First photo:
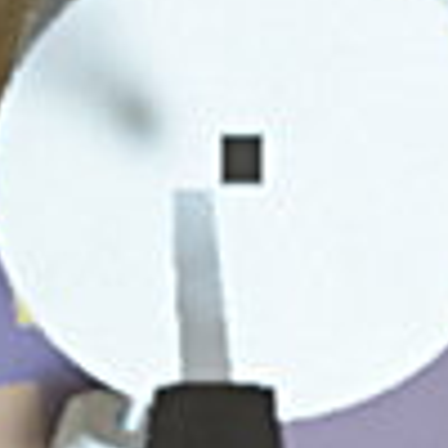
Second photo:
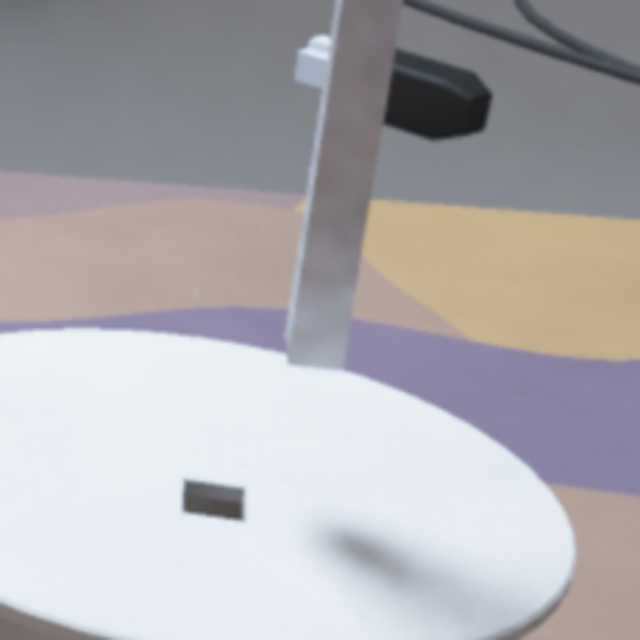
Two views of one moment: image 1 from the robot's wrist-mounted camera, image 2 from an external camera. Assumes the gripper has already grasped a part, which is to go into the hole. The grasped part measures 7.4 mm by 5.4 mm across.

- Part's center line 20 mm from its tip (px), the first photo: [197, 276]
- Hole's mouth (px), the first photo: [241, 160]
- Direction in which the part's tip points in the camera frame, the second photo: [-0.03, 0.90, 0.44]
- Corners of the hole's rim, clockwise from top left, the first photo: [218, 133], [264, 132], [263, 187], [218, 187]
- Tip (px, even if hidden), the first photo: [191, 212]
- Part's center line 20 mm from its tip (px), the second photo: [342, 167]
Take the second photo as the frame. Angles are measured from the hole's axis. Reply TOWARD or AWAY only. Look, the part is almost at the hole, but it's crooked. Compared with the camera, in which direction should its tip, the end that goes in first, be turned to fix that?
TOWARD
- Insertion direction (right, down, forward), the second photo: [-0.07, 0.91, 0.41]
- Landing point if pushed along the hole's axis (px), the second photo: [283, 510]
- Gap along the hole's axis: 17.3 mm
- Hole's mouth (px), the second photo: [214, 499]
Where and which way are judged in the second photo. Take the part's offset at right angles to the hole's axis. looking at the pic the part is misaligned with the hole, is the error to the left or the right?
to the right
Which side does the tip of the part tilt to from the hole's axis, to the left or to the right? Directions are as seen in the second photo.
Right
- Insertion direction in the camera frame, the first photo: [-0.01, -0.46, 0.89]
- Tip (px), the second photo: [313, 355]
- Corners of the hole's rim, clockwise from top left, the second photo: [183, 477], [245, 487], [245, 522], [181, 512]
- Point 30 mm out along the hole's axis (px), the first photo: [247, 256]
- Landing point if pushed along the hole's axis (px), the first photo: [192, 159]
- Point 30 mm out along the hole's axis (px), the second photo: [263, 225]
